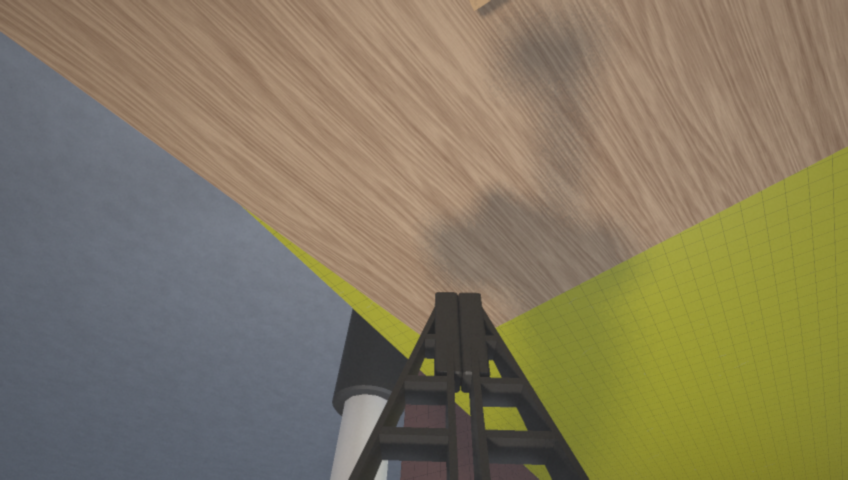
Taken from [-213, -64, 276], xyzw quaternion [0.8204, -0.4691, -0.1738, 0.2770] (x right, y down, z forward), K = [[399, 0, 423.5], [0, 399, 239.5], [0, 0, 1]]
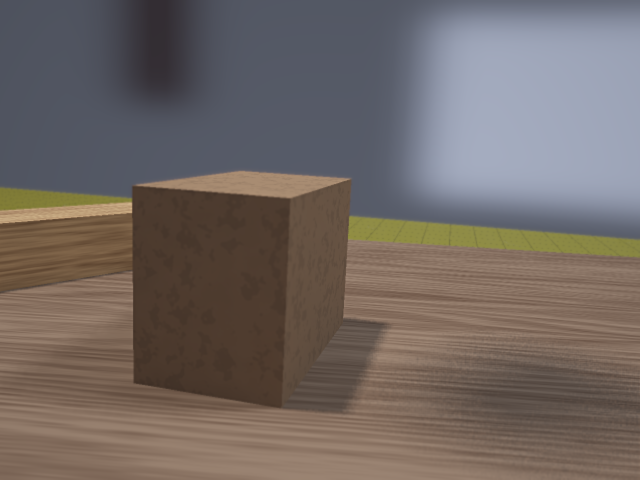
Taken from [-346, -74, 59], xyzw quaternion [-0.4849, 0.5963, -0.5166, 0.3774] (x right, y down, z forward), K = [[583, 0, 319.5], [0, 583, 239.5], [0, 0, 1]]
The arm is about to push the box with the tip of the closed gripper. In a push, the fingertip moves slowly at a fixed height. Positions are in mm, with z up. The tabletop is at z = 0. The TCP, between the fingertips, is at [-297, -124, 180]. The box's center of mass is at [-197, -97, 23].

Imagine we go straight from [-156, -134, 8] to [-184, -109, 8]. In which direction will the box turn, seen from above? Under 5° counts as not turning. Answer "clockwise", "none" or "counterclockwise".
none
